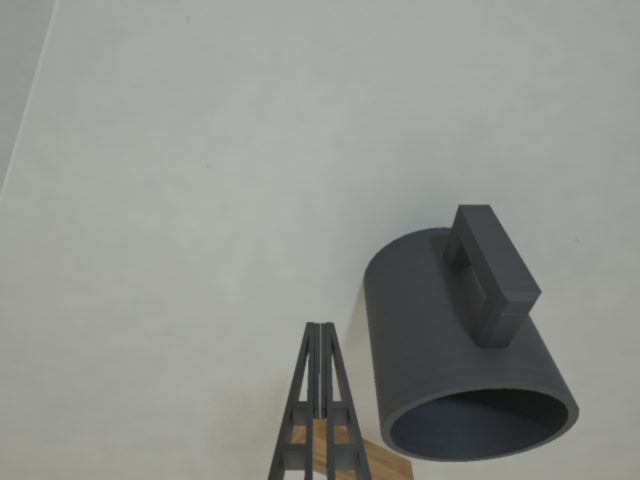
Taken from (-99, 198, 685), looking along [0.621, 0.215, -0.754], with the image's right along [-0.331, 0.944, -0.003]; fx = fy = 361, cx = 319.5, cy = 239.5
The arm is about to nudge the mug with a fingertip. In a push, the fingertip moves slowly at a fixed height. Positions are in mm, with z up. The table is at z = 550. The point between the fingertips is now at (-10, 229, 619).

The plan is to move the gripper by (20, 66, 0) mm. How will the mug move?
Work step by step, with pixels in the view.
The push goes from (320, 328) to (463, 391).
In the view, it goes mostly right.
The center of mass is at (448, 322). Projected to the push's height, it's at (471, 396).
The push's line passes through the center of mass.
Pushing right, through the center of mass, slides it with almost no turn.
Answer: It slides along with almost no turn.
